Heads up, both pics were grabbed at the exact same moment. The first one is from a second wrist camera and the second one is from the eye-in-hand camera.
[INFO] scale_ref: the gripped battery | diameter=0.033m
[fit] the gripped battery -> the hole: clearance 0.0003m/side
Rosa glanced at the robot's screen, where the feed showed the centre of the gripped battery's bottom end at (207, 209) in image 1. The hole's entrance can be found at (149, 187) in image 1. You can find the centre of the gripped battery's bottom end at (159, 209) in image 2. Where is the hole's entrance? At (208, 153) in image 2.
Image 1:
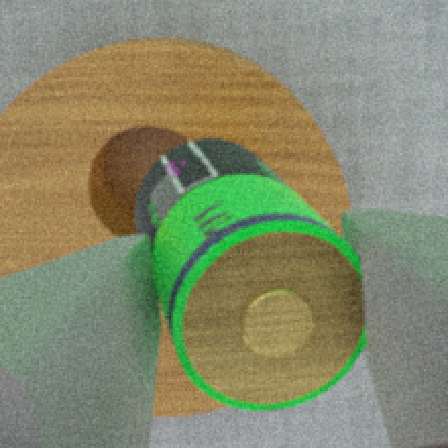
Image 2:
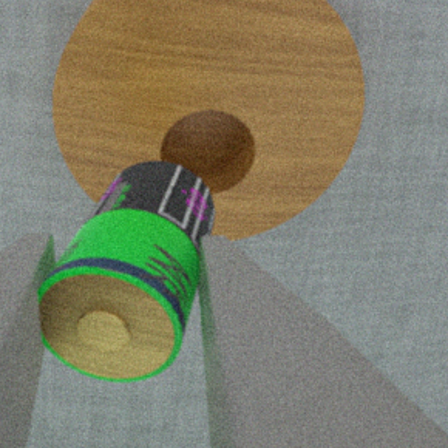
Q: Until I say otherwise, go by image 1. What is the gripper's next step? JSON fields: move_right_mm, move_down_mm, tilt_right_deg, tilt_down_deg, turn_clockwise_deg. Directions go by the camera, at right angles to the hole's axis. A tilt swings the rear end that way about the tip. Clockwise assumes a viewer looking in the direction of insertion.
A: {"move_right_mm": -16.7, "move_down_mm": 3.6, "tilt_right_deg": -11, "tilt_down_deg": -2, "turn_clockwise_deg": 0}
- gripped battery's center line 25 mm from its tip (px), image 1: (230, 246)
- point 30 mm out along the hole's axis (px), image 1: (137, 217)
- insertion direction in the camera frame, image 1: [0.00, -0.24, 0.97]
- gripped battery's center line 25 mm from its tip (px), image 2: (141, 250)
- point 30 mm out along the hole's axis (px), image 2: (215, 193)
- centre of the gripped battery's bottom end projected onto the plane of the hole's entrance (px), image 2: (159, 158)
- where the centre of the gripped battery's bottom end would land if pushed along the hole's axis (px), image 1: (210, 174)

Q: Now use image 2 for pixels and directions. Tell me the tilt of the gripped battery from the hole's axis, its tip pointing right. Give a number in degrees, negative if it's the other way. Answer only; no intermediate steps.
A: 10.8

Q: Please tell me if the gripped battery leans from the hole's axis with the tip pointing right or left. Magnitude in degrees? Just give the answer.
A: 10.8° right
